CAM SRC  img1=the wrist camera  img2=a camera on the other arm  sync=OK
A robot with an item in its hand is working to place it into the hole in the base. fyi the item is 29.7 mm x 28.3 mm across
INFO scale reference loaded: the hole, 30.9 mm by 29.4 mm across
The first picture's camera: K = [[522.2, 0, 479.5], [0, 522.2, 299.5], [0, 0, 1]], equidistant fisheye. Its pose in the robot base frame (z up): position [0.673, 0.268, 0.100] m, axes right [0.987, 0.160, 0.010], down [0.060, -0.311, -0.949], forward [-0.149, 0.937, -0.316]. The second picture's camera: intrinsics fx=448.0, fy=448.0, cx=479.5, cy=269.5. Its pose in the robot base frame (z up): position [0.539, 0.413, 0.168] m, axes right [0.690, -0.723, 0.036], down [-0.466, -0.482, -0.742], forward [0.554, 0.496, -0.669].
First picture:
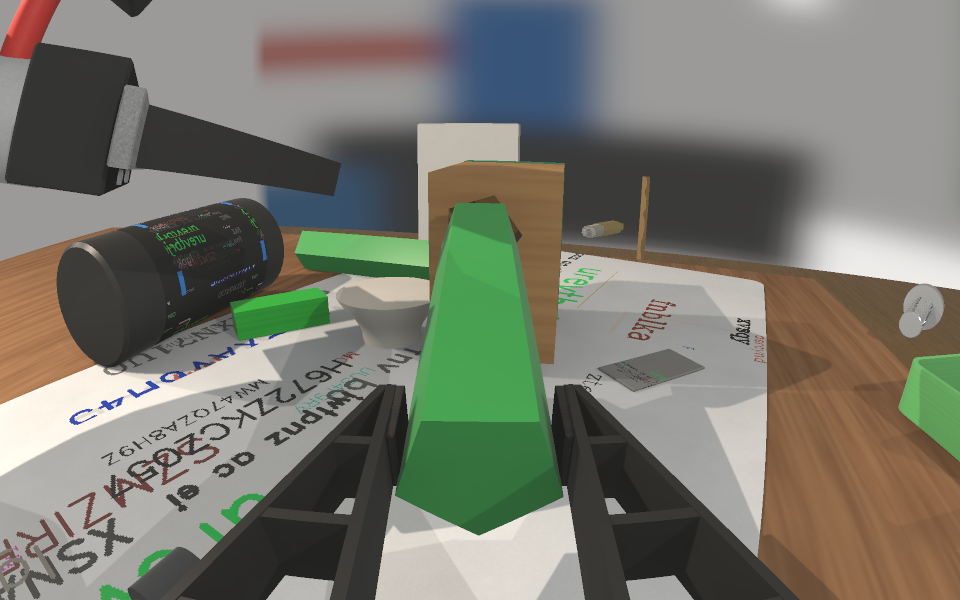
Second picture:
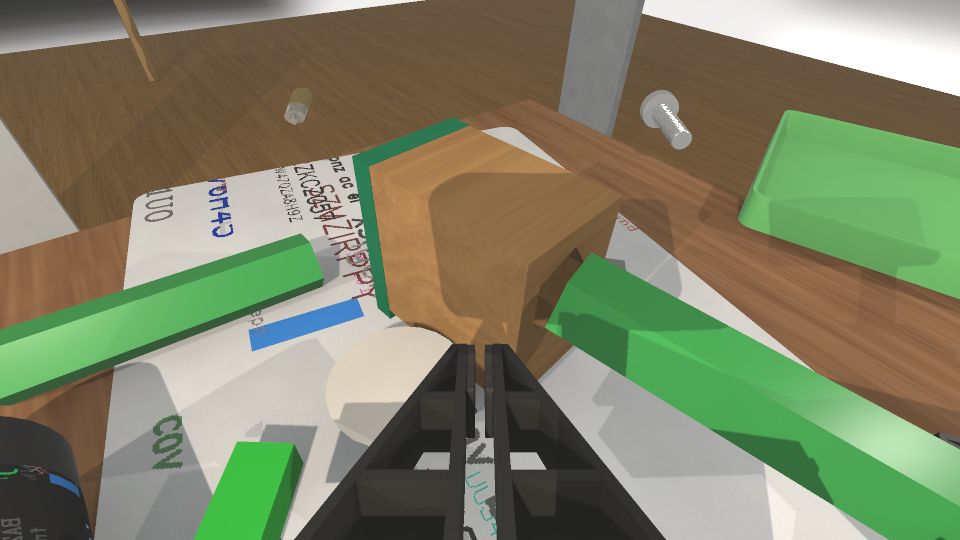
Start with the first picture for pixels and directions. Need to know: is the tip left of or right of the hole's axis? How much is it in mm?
0.0 mm
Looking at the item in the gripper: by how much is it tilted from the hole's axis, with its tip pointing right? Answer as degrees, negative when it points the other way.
-9
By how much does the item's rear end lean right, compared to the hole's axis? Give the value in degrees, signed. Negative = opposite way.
9
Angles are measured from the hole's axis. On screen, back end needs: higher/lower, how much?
Higher, 7°
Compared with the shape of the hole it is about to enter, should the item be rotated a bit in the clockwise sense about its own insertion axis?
No
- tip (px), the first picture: [479, 234]
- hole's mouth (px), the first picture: [481, 233]
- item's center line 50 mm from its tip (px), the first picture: [479, 288]
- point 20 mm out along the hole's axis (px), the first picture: [472, 244]
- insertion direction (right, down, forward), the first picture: [0.16, -0.31, 0.94]
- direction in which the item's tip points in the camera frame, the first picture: [0.00, -0.43, 0.90]
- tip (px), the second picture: [568, 292]
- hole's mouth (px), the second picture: [560, 287]
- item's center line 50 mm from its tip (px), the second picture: [711, 374]
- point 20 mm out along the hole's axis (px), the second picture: [609, 318]
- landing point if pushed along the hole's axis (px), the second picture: [560, 287]
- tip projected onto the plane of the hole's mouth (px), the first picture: [481, 232]
